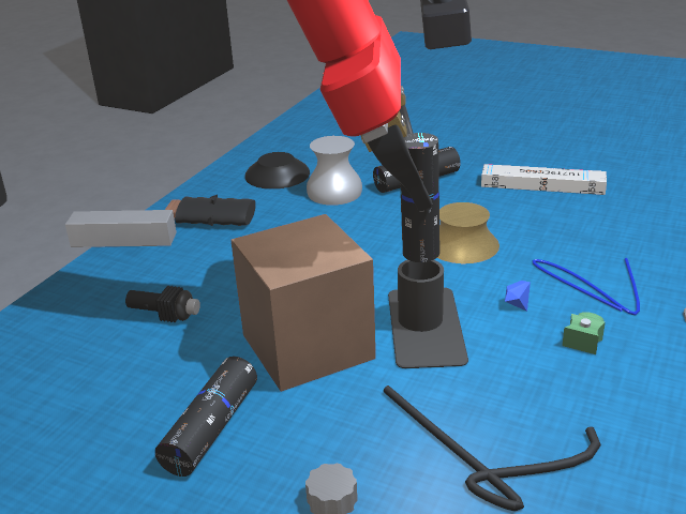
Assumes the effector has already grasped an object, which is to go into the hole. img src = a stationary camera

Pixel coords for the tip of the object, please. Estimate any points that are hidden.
[421, 252]
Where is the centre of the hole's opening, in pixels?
[420, 269]
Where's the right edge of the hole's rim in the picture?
[440, 269]
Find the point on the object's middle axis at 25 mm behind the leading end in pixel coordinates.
[420, 225]
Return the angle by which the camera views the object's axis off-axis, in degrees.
59°
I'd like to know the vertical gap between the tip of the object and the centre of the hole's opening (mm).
19 mm
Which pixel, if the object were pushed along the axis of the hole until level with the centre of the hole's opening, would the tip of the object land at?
[421, 273]
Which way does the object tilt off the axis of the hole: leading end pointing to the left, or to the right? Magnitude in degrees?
right, 2°
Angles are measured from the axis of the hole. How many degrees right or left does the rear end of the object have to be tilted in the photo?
2° right.
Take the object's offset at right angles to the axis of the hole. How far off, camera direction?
5 mm too close to the camera.
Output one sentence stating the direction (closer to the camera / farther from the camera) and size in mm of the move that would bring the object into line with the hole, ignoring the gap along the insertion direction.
Move it 5 mm farther from the camera.
